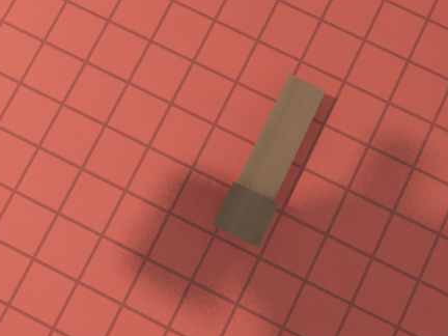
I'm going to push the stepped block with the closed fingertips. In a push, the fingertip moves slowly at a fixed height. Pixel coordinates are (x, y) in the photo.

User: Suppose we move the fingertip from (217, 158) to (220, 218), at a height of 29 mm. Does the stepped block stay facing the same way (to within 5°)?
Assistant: No
